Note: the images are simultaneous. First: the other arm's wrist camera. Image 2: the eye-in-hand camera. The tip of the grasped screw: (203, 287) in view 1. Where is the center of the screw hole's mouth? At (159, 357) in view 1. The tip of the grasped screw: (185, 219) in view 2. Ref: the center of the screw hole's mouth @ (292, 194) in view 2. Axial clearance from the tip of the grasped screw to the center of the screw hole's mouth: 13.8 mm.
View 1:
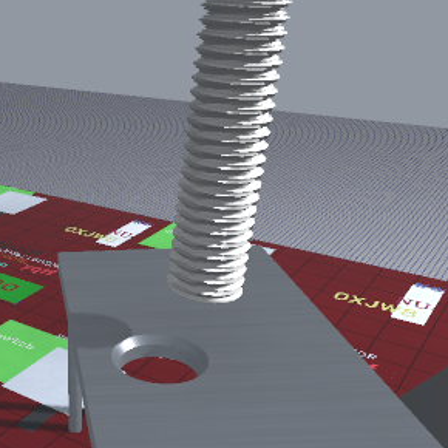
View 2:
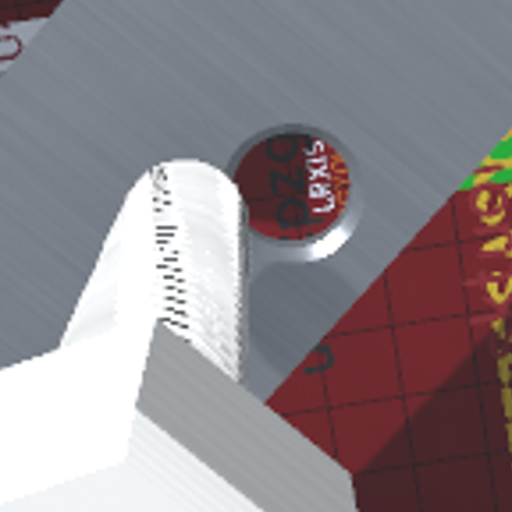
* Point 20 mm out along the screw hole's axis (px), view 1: (162, 286)
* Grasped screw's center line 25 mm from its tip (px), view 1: (217, 197)
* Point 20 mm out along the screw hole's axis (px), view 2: (300, 232)
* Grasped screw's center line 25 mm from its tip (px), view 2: (176, 265)
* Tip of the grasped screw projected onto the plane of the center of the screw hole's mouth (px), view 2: (188, 194)
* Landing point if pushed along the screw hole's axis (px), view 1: (200, 334)

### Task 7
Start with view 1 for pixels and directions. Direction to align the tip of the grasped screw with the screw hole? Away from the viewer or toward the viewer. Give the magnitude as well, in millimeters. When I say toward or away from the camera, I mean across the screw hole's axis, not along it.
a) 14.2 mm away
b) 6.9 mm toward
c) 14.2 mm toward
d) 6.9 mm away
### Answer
c

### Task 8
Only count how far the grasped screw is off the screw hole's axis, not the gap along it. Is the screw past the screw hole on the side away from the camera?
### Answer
Yes

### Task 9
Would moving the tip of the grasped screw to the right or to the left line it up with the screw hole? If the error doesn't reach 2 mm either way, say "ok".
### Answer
Left

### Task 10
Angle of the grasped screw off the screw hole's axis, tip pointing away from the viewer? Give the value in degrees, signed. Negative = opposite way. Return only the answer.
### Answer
1.0

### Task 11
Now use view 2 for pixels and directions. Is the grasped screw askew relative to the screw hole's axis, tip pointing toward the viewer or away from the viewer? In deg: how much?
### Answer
3.9° away

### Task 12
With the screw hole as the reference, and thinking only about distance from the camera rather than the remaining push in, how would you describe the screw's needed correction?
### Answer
Further from the camera

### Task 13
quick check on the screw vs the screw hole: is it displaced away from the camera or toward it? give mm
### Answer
toward the camera, 1.1 mm
